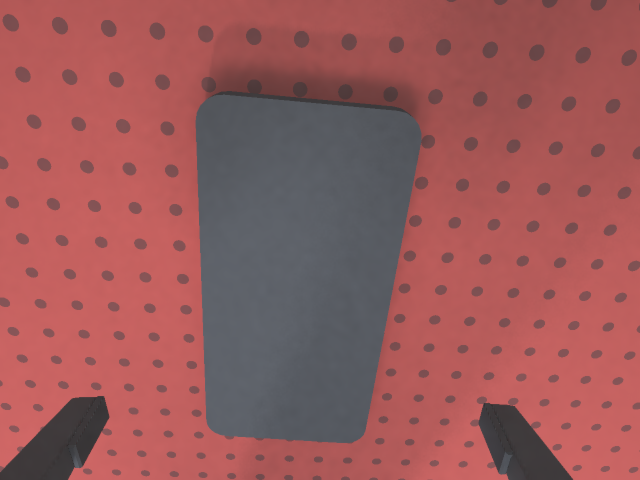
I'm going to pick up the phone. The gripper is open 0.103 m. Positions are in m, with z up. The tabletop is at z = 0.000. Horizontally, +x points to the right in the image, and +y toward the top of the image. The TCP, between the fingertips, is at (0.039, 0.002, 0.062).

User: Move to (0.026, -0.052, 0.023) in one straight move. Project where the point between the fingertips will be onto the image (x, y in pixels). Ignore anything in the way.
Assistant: (272, 430)

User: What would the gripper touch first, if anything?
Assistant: Nothing
